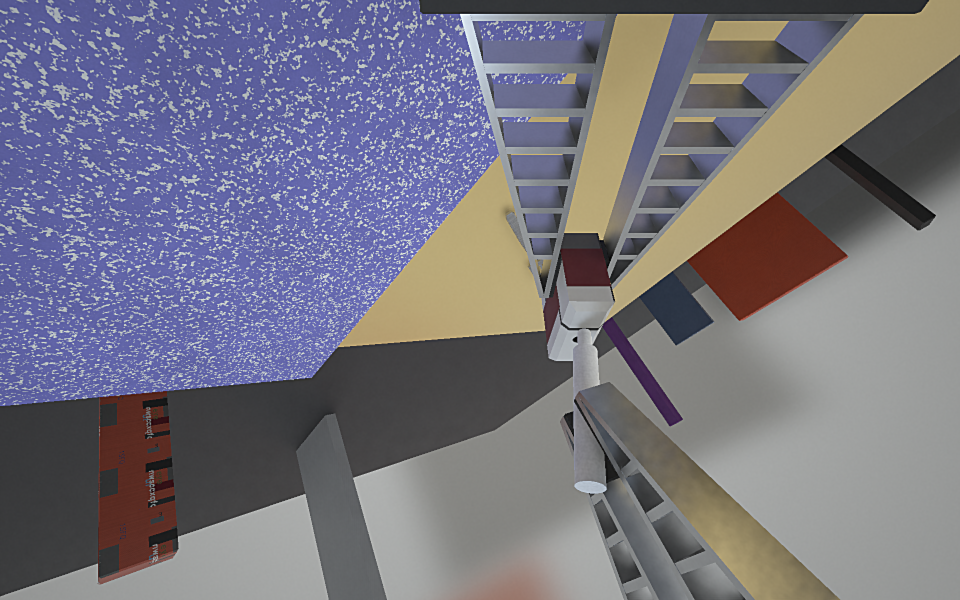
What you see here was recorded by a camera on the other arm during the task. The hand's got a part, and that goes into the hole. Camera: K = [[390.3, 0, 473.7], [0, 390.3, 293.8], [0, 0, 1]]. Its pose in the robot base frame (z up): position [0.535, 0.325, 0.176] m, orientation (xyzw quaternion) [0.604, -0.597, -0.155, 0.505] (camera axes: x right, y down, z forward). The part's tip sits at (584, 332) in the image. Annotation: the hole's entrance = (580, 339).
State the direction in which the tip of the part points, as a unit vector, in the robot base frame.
[-0.12, -0.60, -0.79]
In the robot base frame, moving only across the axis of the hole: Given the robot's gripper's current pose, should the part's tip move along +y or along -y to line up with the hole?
-y
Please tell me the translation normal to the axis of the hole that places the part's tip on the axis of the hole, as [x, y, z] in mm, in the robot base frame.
[-6.9, -1.9, 0.9]
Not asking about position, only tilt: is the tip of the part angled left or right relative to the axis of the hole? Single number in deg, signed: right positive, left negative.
+6
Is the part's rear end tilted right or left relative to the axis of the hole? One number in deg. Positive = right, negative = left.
-6
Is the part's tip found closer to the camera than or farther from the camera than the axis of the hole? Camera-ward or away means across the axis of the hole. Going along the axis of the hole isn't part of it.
Closer
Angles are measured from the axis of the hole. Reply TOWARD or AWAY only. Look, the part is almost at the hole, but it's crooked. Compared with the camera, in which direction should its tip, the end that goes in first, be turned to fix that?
TOWARD
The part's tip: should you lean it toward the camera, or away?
toward
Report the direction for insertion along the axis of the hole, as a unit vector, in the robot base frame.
[0.00, -0.43, -0.90]
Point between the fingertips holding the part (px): (583, 402)
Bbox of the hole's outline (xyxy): [572, 335, 587, 342]
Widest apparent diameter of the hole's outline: 15 px
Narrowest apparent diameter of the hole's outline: 7 px
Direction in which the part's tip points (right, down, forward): [0.17, -0.69, 0.70]
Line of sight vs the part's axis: 49°
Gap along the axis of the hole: 1.4 mm
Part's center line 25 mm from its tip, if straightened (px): (597, 403)
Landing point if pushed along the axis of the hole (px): (583, 329)
